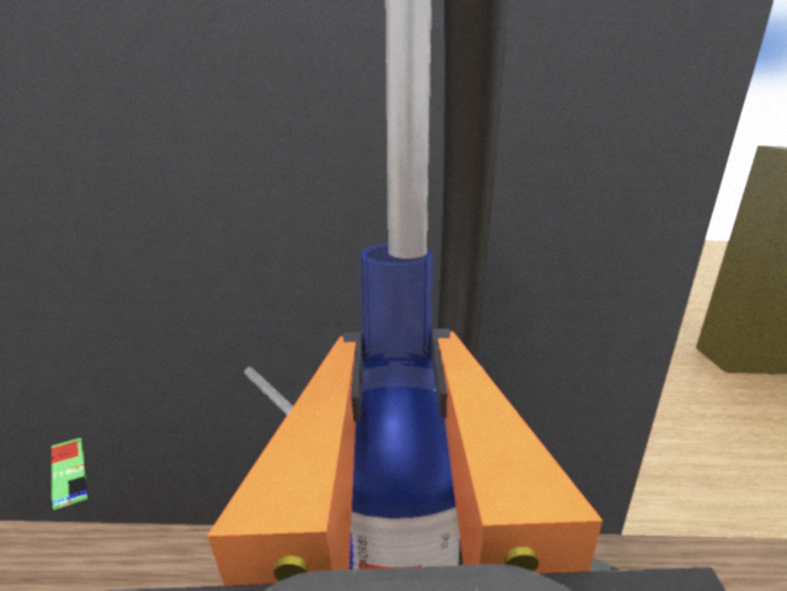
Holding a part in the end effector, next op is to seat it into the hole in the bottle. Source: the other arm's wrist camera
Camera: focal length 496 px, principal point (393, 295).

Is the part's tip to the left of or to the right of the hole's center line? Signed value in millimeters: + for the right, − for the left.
3.1

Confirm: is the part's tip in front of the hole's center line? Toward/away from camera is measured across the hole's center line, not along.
Yes

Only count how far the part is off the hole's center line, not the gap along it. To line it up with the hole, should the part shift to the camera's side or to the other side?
the other side
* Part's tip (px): (407, 252)
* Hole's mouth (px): (396, 253)
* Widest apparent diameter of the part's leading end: 38 px
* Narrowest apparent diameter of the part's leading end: 11 px
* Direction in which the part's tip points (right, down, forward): [0.01, 0.93, 0.37]
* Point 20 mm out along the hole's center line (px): (396, 183)
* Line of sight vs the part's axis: 73°
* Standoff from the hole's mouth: 1.2 mm
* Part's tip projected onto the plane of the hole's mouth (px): (407, 256)
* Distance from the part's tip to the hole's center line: 4.3 mm
